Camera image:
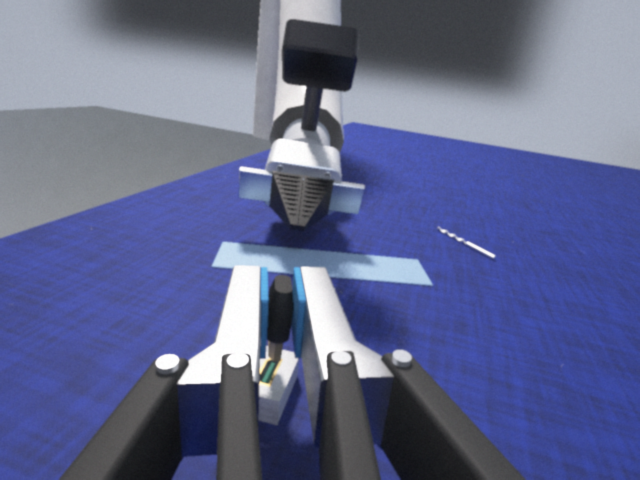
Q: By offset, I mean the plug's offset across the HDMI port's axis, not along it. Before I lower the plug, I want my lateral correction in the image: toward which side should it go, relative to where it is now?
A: The left.
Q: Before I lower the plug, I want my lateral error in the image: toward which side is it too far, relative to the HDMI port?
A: The right.
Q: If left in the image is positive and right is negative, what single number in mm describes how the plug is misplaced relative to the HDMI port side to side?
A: -1.2 mm
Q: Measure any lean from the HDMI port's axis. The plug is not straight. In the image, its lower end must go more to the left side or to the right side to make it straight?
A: right
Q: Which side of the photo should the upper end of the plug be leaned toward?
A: The left.
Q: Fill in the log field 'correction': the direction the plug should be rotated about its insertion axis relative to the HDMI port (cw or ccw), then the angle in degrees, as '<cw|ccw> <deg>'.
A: cw 20
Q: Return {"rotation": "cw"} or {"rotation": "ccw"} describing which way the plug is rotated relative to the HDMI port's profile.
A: {"rotation": "ccw"}
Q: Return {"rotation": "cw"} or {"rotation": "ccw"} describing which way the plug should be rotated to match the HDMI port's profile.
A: {"rotation": "cw"}
